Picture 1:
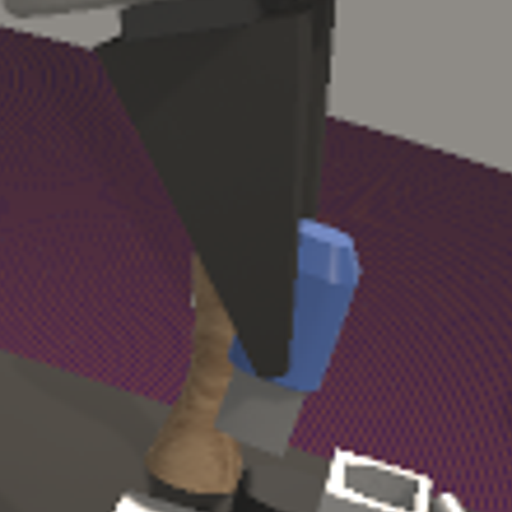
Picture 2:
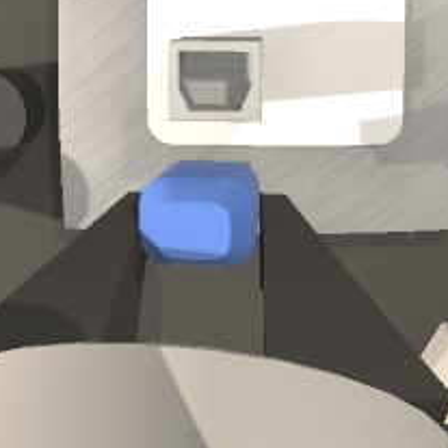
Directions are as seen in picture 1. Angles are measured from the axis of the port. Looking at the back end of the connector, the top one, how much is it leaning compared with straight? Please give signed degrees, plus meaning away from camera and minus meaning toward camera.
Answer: +2°

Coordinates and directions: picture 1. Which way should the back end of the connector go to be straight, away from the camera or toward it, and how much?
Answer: Toward the camera, 2 degrees.

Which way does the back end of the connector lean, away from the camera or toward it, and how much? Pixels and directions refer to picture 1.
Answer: Away from the camera, 2 degrees.

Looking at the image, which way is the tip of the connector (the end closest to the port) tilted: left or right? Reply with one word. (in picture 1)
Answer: left

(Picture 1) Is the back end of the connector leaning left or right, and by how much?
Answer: Right, 4°

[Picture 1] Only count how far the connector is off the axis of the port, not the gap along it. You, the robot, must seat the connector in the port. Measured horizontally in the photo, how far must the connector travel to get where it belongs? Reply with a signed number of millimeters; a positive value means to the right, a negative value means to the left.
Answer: +28 mm

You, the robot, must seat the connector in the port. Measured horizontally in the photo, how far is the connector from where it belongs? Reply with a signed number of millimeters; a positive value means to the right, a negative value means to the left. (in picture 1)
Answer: -28 mm
